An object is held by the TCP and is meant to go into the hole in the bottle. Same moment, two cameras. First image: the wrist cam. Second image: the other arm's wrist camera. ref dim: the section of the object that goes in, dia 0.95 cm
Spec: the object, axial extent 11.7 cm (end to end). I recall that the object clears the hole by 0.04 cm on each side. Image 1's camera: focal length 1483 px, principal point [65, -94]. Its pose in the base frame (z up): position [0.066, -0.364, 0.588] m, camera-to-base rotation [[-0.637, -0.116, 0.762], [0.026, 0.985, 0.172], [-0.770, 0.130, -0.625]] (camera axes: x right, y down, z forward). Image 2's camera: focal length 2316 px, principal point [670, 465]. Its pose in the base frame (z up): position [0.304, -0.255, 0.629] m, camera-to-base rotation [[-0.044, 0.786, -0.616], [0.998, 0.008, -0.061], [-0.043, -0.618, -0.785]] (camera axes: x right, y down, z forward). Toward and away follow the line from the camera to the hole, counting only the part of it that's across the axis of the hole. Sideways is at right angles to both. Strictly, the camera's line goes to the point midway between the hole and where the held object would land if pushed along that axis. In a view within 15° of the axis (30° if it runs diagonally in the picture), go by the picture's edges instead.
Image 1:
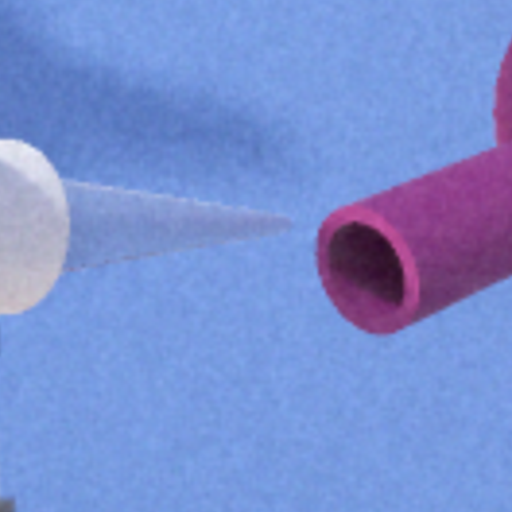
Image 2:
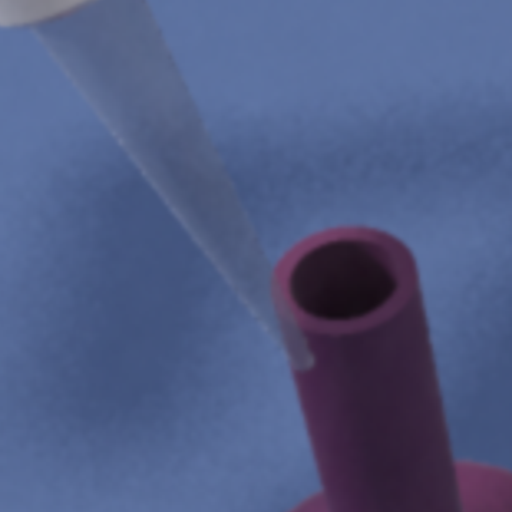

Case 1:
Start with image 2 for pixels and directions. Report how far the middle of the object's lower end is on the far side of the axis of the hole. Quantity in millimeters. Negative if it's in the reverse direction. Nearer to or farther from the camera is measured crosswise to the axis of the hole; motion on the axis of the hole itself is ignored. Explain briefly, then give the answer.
Image 2: leading end at [304, 363], hole at [344, 279]
Image 1: leading end at [285, 223], hole at [365, 270]
Let g be the gap along the axis, d the offset away from image 2's camera, and s the offset to the right in image 2
s ≈ -5.3 mm
In image 2 it looks -6.6 mm out along the axis: 0.69 g + 0.72 d + 0.01 s = -6.6
In image 1 it looks 5.7 mm out along the axis: 0.7 g - 0.68 d + 0.21 s = 5.7
Solving: g = 0.5 mm, d = -9.5 mm
=> -9.5
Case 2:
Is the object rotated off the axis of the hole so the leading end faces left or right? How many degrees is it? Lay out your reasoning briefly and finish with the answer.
Leading end at [304, 363]
30 mm back along its center line: [144, 102]
If it were straight, that would be at [241, 116]
The difference has a component of 92.7 px left
At about 12.65 px/mm, that's 92.7 / 12.65 = 7.3 mm
Its back end leans asin(7.3 / 30) = 14° that way, so its leading end points right
=> right, 14°
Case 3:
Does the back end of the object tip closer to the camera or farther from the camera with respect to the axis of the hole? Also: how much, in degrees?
farther, 11°
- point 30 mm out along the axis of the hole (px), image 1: [154, 362]
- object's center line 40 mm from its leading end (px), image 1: [34, 225]
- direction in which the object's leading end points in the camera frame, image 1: [0.67, 0.15, 0.73]
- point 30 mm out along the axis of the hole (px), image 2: [288, 30]
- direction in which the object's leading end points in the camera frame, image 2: [0.33, 0.67, 0.66]
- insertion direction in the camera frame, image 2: [0.04, 0.62, 0.79]
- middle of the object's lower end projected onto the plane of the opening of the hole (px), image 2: [305, 366]
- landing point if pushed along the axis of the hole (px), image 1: [288, 222]
